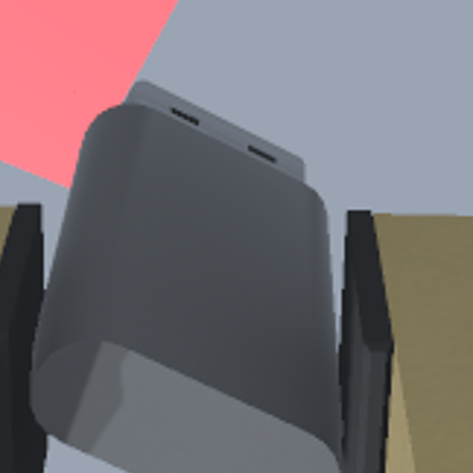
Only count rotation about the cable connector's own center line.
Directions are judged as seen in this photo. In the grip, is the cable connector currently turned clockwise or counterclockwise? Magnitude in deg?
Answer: clockwise, 27 degrees
